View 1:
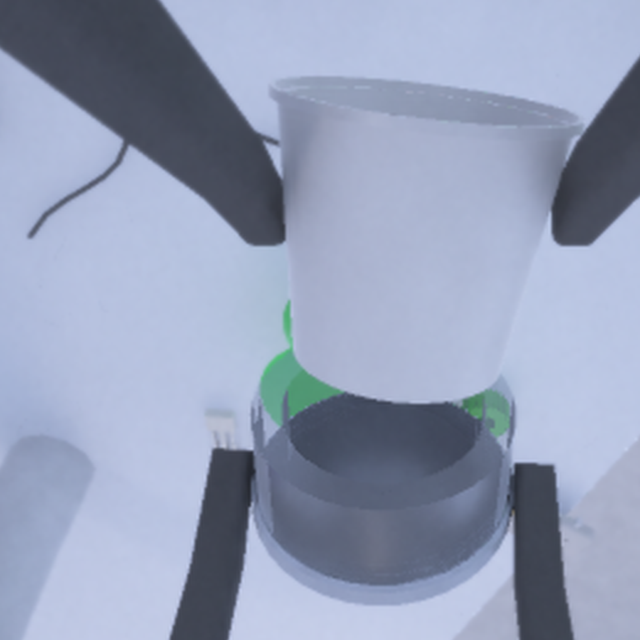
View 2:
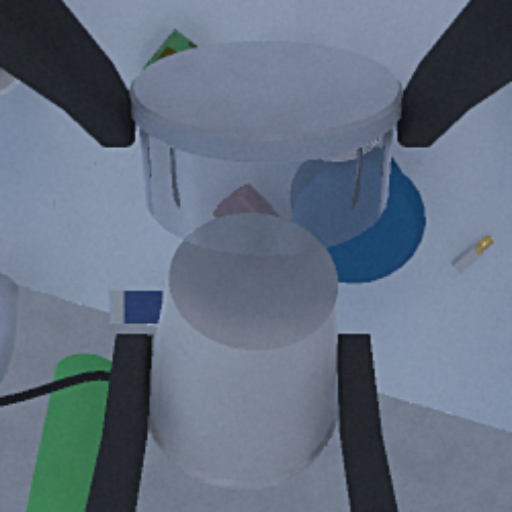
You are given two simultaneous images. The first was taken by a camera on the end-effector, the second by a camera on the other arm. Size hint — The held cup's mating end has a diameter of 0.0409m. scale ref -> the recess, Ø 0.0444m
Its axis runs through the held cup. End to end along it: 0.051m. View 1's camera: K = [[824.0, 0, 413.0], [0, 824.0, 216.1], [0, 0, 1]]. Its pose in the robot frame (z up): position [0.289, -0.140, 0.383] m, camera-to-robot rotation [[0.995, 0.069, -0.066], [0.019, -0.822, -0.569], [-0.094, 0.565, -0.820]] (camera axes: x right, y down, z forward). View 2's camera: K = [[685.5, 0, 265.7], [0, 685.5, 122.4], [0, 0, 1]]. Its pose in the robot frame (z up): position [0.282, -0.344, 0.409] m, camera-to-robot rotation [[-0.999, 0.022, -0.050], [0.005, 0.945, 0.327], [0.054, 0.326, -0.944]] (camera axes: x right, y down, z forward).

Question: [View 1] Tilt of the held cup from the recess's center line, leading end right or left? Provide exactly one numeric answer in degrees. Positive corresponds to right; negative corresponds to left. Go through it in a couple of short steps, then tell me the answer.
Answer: Leading end at (397, 353)
50 mm back along its center line: (427, 101)
If it were straight, that would be at (402, 119)
The difference has a component of 26.2 px right
At about 5.72 px/mm, that's 26.2 / 5.72 = 4.6 mm
Its back end leans asin(4.6 / 50) = 5° that way, so its leading end points left
Final answer: -5
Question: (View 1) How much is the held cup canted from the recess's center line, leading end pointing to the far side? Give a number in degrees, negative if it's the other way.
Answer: -15
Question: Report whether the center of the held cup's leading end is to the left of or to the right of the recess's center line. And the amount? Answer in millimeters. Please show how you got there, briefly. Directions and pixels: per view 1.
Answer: Leading end at (397, 353), recess at (384, 404)
Gap along the axis ≈ 20.3 mm
Pushed straight in, it lands at (395, 429)
Its miss has a component of 11.9 px right
Scale that way ≈ 4.68 px/mm
Offset = 11.9 / 4.68 = 2.5 mm
Final answer: 2.5 mm right
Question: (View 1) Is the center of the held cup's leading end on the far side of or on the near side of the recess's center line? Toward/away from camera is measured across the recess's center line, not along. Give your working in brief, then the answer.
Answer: View 1: leading end at (397, 353), recess at (384, 404)
View 2: leading end at (254, 275), recess at (266, 186)
Let g be the gap along the axis, d the offset away from view 1's camera, and s the offset to the right in view 1
s ≈ 2.5 mm
In view 1 it looks 9.8 mm out along the axis: 0.73 g + 0.68 d - 0.01 s = 9.8
In view 2 it looks 21.4 mm out along the axis: 0.87 g - 0.49 d - 0.02 s = 21.4
Solving: g = 20.4 mm, d = -7.5 mm
Final answer: near side
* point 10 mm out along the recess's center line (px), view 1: (384, 368)
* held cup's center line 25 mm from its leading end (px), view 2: (247, 335)
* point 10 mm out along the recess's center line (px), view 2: (266, 222)
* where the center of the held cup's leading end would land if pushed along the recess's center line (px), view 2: (253, 201)
